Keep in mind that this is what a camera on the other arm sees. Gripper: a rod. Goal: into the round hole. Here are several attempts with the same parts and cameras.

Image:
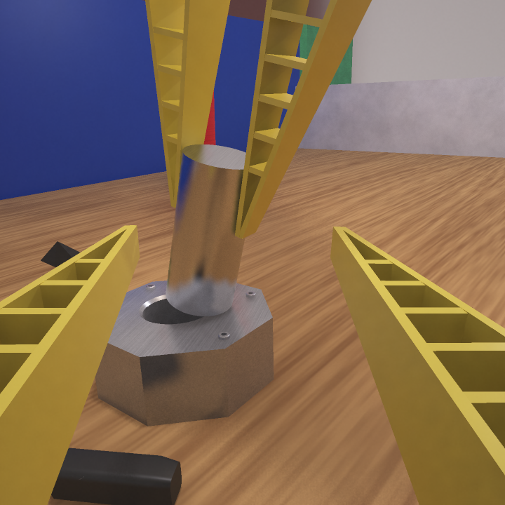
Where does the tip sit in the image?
(199, 296)
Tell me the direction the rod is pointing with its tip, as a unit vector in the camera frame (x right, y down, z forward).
[-0.18, 0.88, 0.44]

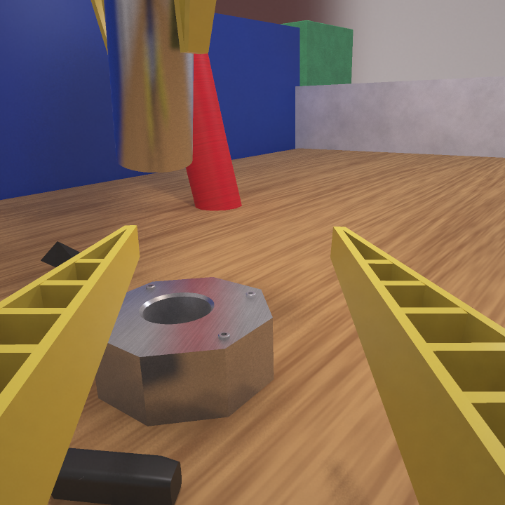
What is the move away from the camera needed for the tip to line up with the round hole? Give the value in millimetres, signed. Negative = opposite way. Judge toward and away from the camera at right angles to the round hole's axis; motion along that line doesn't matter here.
1.2
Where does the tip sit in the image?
(154, 158)
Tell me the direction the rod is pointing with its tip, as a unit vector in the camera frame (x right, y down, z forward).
[-0.08, 0.86, 0.51]

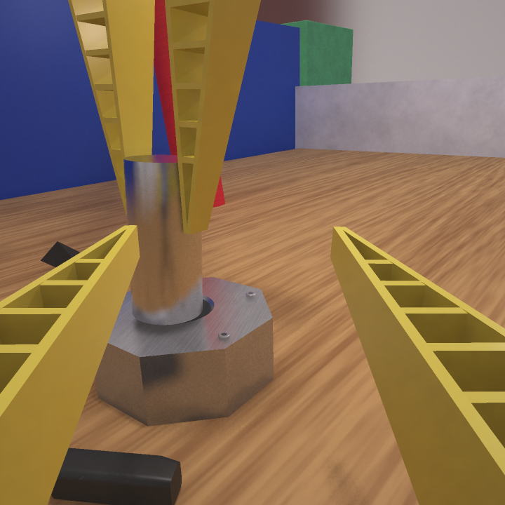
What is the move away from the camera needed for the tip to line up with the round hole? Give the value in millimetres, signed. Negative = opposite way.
5.9
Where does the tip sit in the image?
(167, 309)
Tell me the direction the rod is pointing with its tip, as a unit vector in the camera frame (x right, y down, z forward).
[-0.02, 0.96, 0.29]

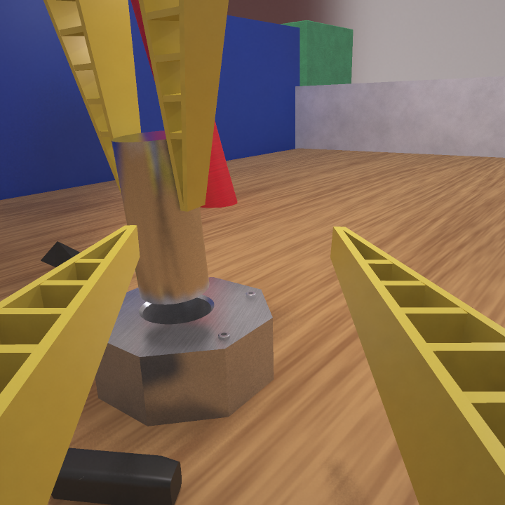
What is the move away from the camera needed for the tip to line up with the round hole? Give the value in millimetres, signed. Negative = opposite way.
4.2
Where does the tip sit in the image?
(174, 288)
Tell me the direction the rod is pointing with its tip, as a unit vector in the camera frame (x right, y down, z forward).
[0.07, 0.93, 0.37]

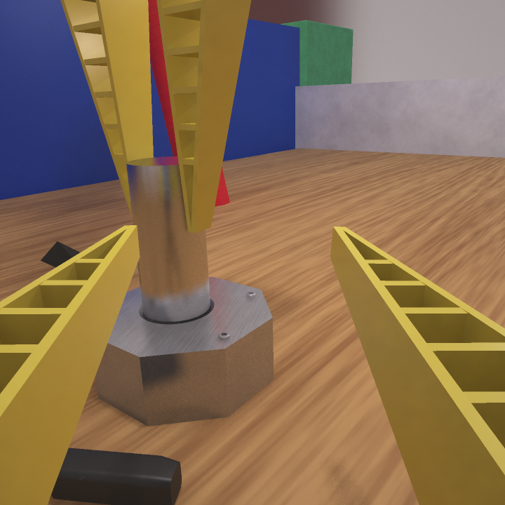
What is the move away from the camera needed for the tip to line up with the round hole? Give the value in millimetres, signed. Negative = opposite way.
0.0
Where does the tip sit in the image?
(176, 306)
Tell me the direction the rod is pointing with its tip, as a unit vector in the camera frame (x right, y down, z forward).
[0.03, 0.95, 0.31]
